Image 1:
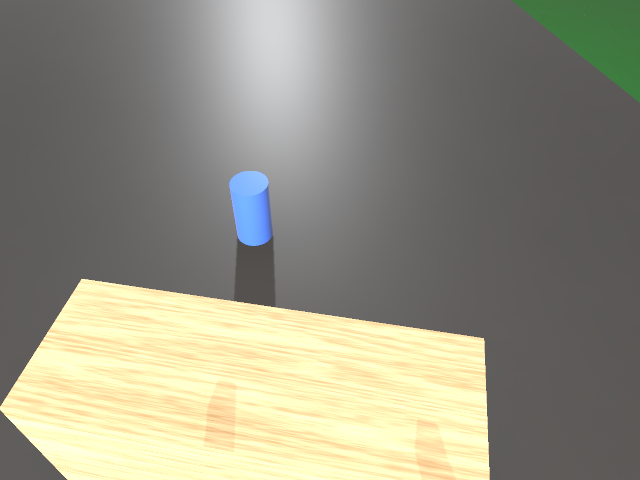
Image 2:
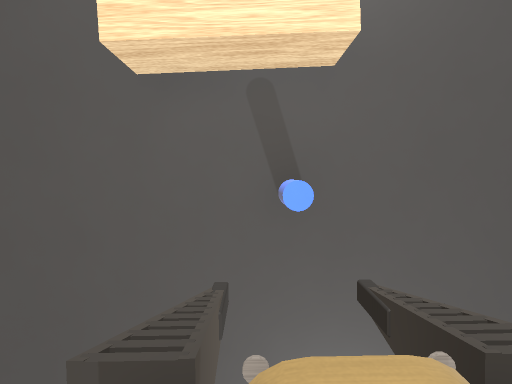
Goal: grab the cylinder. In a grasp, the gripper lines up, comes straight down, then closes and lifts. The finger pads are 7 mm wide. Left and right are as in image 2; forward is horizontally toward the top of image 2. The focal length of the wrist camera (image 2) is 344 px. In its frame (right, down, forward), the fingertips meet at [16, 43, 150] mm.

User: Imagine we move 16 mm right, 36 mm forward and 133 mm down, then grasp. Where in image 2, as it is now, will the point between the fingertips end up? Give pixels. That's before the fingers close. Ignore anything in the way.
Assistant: [292, 193]

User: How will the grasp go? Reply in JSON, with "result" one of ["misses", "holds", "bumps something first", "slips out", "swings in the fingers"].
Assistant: {"result": "holds"}

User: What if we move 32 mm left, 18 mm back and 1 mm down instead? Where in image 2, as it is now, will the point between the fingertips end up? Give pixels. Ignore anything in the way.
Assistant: [218, 331]

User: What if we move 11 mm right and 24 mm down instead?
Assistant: [309, 275]

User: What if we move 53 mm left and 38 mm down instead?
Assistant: [187, 268]
